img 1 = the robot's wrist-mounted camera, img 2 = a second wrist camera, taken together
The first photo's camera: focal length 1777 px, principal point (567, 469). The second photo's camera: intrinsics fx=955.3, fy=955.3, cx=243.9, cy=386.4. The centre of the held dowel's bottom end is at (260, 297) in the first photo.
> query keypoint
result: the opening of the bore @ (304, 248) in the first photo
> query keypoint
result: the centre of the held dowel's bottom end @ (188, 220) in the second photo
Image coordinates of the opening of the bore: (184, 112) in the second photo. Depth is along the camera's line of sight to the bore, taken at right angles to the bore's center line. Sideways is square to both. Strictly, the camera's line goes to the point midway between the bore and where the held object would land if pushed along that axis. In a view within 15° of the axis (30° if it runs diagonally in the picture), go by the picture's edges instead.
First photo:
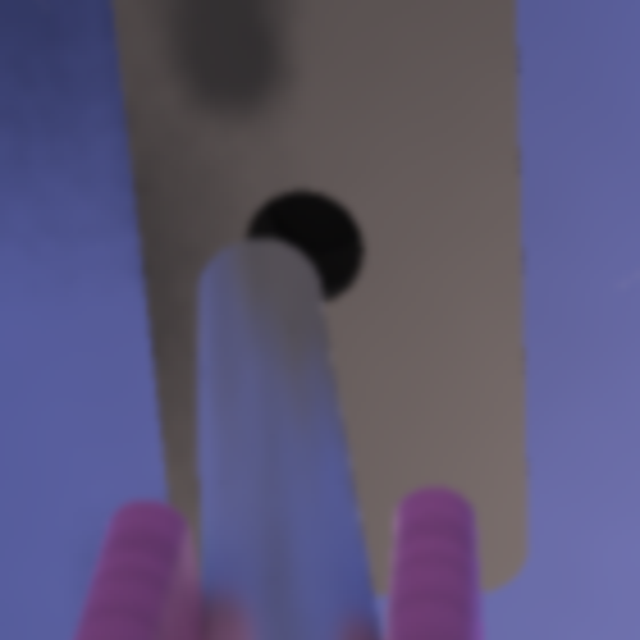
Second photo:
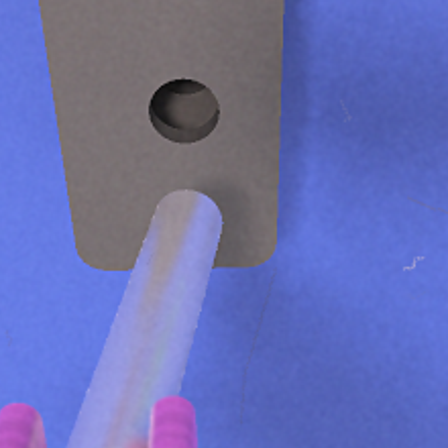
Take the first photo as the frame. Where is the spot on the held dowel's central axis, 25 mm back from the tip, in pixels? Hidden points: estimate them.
(269, 402)
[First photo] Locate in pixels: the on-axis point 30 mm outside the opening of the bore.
(273, 331)
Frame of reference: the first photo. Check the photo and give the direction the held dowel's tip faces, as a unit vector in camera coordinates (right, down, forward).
[-0.19, -0.46, 0.87]
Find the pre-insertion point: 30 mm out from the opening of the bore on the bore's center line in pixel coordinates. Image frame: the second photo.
(183, 195)
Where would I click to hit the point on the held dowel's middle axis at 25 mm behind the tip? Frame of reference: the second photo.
(163, 300)
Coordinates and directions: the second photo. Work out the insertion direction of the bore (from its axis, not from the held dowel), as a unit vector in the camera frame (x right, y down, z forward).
[-0.04, -0.70, 0.71]
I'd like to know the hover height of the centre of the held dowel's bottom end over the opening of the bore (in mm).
31.5
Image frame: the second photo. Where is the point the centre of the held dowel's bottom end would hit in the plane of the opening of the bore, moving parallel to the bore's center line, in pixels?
(188, 130)
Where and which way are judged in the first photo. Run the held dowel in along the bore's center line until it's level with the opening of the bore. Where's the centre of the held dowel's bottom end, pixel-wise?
(295, 214)
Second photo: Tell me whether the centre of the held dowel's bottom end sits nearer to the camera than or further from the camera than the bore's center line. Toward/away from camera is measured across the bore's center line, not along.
further
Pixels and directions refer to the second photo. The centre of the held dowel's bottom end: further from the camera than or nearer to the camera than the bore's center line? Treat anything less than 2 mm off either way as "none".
further
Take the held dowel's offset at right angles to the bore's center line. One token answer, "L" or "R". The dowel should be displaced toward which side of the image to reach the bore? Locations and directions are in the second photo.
L
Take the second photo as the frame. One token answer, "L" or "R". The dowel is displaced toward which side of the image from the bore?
R
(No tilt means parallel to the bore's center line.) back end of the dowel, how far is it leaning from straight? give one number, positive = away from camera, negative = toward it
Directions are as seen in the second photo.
-3.9°
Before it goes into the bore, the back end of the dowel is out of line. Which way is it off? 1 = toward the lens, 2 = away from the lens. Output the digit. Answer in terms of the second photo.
1
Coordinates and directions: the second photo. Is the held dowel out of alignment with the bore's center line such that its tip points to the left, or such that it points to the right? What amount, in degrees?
9.2° right
